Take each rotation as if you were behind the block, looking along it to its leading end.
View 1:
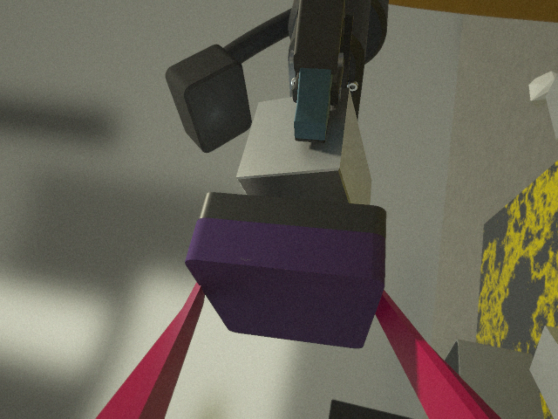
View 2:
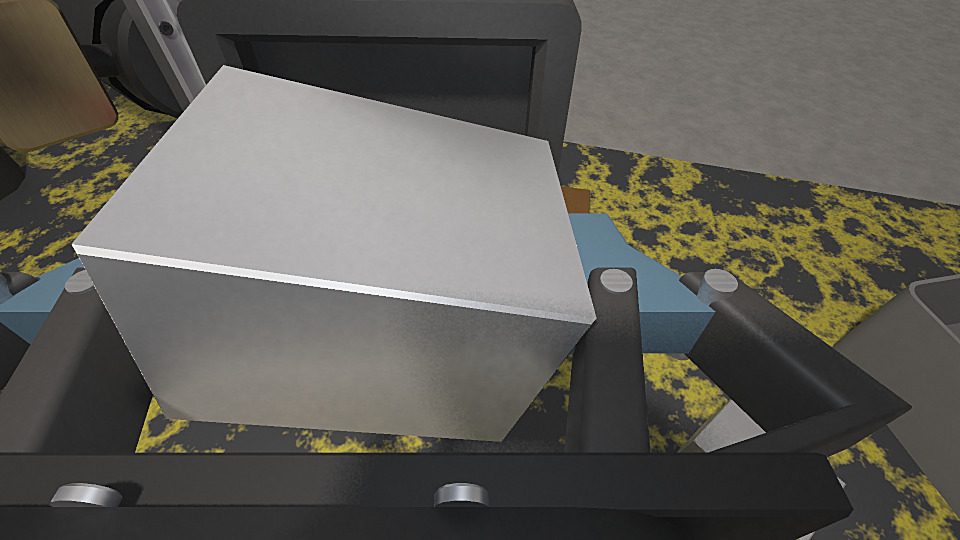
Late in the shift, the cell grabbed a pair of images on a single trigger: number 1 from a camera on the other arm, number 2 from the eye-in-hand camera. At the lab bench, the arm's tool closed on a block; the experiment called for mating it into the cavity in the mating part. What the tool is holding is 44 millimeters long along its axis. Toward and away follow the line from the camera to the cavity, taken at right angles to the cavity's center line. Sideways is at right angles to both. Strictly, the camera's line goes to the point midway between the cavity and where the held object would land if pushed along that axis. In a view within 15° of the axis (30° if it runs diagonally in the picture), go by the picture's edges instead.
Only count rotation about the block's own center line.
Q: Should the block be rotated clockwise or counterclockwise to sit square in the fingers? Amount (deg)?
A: Counterclockwise, 15°

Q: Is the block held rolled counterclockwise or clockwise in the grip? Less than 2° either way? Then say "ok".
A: Clockwise
